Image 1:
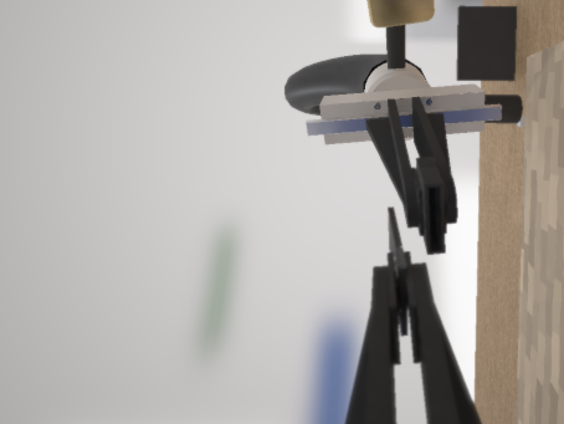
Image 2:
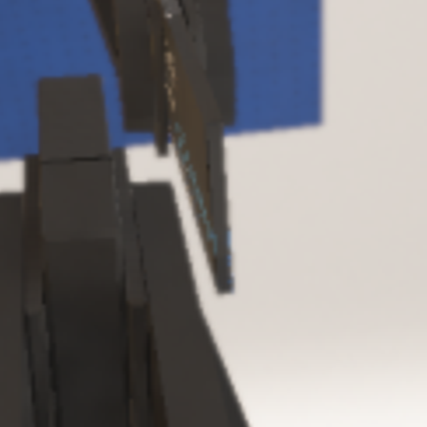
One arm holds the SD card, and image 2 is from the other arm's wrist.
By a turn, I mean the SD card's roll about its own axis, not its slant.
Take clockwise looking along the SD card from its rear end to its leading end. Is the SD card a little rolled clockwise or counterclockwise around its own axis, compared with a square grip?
clockwise
